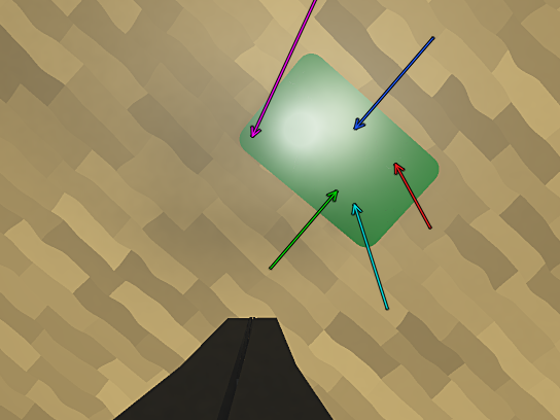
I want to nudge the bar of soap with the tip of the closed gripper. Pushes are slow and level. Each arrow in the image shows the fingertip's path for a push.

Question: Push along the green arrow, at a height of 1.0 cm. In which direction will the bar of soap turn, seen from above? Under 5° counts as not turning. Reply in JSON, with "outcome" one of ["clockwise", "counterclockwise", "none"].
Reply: {"outcome": "counterclockwise"}
